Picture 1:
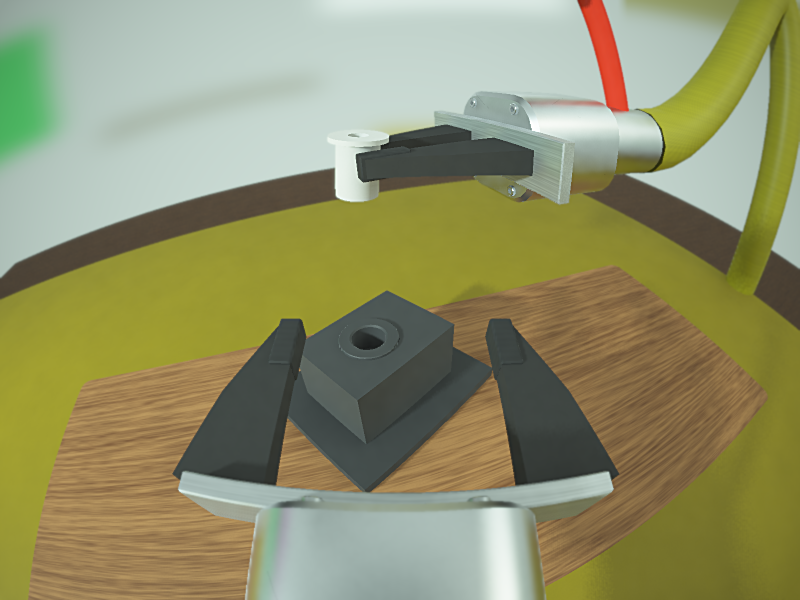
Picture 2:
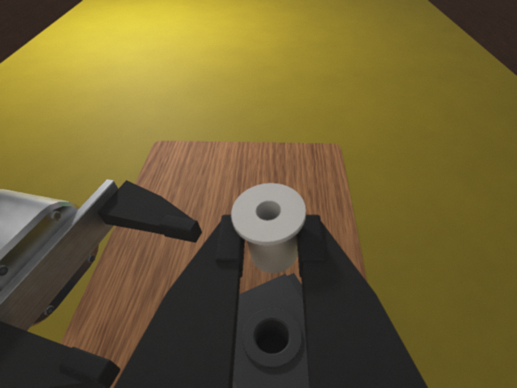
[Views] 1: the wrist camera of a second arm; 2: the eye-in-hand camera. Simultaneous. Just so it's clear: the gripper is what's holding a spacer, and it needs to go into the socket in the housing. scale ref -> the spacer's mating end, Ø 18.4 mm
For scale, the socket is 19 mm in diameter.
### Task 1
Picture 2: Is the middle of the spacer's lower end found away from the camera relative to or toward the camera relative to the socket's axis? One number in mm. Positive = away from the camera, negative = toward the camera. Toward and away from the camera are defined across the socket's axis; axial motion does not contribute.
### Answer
-2.4
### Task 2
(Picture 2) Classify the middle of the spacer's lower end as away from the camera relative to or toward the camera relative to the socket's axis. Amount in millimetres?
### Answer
Toward, 2.4 mm
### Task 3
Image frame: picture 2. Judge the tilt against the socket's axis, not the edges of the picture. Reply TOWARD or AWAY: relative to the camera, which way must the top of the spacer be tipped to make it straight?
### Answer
AWAY
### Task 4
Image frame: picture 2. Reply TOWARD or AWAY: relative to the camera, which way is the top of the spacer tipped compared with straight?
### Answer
TOWARD
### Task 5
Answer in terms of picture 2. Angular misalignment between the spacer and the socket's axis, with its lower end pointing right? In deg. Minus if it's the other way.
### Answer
5
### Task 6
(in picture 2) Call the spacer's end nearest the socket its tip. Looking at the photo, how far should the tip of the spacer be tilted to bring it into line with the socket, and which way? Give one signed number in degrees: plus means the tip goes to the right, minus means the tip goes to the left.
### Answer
-5°
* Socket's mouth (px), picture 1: (368, 336)
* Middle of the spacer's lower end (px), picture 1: (357, 193)
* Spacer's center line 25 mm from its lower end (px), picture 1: (358, 137)
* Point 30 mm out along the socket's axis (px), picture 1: (362, 290)
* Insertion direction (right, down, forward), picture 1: [0.05, 0.82, 0.57]
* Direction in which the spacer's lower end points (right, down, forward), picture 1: [-0.06, 0.79, 0.61]
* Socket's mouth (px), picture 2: (272, 335)
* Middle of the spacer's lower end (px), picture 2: (274, 251)
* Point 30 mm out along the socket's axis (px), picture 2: (272, 308)
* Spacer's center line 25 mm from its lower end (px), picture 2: (268, 212)
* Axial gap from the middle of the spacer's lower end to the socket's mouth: 79.1 mm
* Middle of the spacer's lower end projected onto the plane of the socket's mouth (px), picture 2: (273, 339)
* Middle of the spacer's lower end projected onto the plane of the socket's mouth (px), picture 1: (372, 335)
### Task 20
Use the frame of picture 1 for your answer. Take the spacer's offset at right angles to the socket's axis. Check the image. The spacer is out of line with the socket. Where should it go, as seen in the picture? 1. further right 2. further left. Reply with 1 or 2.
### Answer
2
